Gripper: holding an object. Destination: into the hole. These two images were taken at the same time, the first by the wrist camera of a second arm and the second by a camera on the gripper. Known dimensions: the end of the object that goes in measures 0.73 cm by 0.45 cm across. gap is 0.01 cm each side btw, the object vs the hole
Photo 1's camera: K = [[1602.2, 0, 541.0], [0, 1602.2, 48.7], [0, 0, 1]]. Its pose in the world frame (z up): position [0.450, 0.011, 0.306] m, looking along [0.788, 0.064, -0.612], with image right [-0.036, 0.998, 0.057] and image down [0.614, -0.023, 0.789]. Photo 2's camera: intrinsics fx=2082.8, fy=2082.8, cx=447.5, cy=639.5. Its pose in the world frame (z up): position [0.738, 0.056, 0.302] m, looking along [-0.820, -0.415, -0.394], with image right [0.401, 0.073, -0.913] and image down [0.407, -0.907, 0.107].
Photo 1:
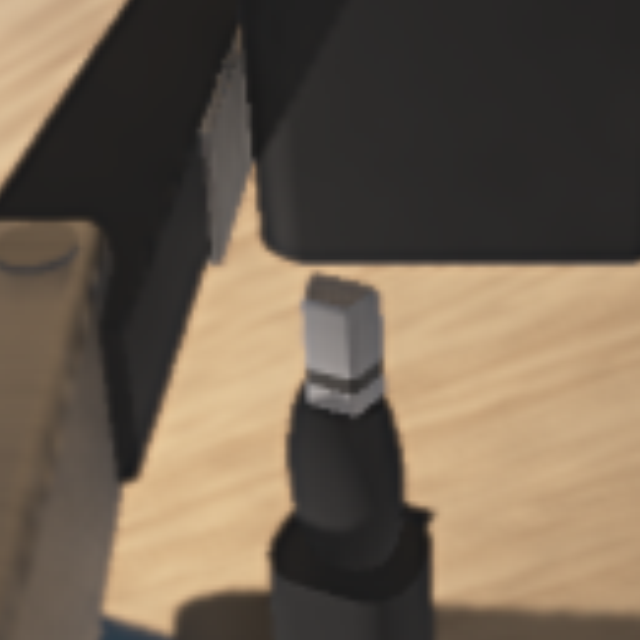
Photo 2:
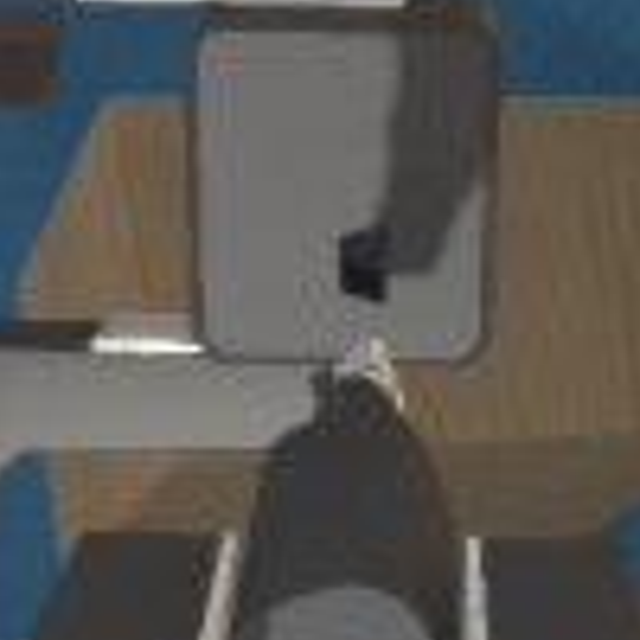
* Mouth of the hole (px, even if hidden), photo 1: (402, 160)
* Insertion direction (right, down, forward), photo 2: [-0.01, -0.42, 0.91]
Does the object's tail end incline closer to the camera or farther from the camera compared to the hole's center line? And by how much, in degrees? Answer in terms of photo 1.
0.0 degrees
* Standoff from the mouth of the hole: 14 mm
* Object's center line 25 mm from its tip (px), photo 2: (361, 481)
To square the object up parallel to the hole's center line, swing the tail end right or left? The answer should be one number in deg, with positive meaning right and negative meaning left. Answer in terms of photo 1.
0.3
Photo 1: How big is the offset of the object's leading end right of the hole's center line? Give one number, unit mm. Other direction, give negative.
-6
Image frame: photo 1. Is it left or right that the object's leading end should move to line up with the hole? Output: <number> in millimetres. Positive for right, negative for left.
6
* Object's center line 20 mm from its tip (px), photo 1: (345, 457)
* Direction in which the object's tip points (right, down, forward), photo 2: [-0.01, -0.42, 0.91]
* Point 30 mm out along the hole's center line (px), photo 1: (412, 428)
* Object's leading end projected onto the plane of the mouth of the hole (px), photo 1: (326, 155)
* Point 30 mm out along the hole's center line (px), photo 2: (354, 360)
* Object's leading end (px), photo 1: (335, 290)
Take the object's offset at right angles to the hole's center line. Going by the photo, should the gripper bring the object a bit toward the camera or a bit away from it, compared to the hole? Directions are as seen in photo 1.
A bit toward the camera, 2 mm.
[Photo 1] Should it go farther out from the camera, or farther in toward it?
Farther in toward the camera, 2 mm.
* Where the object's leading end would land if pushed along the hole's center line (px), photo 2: (371, 332)
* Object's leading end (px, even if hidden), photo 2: (368, 379)
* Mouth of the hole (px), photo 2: (363, 264)
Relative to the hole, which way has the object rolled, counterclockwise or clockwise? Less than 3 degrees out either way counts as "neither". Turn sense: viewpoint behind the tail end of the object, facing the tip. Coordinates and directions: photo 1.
Counterclockwise
